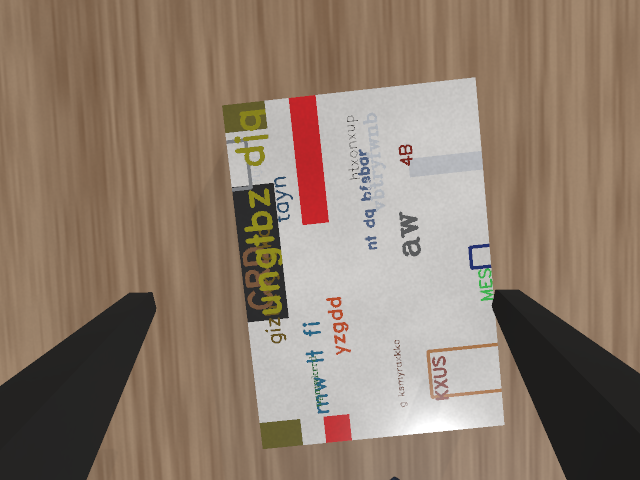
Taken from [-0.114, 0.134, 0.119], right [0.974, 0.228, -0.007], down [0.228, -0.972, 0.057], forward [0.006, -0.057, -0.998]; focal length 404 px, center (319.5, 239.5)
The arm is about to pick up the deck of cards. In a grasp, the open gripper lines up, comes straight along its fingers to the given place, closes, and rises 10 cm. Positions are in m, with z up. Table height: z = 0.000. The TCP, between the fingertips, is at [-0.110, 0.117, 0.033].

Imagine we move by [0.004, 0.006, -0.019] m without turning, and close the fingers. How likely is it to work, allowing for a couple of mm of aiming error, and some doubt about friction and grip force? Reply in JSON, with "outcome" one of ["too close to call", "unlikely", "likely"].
{"outcome": "too close to call"}
